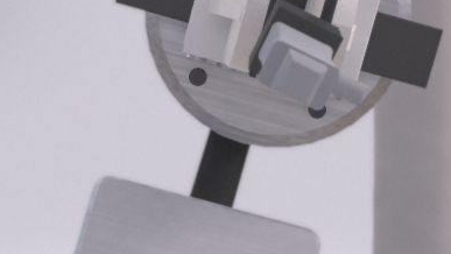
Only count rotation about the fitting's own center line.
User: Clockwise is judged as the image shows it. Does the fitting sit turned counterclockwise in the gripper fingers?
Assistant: no

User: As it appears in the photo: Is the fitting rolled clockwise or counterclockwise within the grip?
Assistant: clockwise
